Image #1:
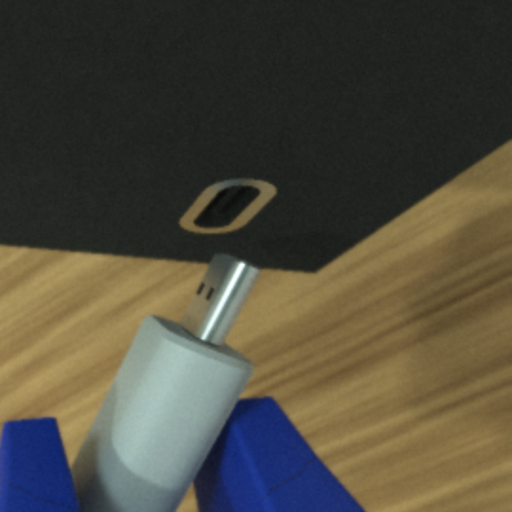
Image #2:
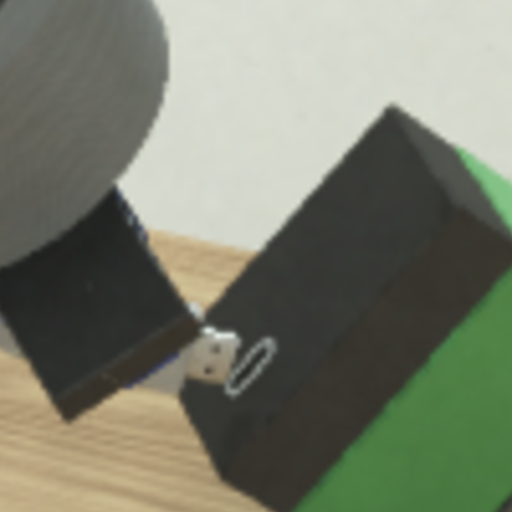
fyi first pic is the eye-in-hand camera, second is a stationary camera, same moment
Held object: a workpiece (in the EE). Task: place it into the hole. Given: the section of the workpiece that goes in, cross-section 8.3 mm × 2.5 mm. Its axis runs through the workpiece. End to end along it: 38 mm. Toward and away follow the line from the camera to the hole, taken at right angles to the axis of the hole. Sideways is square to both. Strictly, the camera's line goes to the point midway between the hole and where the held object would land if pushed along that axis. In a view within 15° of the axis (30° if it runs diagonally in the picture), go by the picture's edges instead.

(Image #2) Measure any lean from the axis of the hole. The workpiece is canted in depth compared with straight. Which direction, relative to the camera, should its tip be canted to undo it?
Away from the camera

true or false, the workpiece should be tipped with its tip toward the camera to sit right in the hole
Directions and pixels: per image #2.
false

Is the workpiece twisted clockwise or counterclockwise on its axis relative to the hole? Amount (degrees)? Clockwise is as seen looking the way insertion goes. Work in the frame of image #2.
0°

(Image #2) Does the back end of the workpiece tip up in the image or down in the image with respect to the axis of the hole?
Down

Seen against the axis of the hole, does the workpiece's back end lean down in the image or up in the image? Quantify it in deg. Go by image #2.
Down, 19°

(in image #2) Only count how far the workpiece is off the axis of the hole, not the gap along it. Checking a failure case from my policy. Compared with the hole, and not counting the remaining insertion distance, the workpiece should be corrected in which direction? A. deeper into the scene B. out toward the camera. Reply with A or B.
A
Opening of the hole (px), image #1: (225, 207)
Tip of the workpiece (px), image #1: (238, 259)
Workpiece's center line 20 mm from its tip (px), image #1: (129, 468)
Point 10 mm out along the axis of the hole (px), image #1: (214, 324)
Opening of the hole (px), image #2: (250, 367)
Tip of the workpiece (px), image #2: (232, 361)
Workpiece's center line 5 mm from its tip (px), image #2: (201, 354)
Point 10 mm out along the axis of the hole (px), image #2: (204, 338)
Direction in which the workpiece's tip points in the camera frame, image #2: [0.93, 0.25, 0.28]
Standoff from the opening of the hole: 4.2 mm
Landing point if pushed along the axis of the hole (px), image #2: (251, 373)
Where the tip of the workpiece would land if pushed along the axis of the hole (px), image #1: (243, 210)

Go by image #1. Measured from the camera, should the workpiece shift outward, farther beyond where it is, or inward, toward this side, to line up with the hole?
Inward

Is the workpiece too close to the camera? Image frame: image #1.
No.
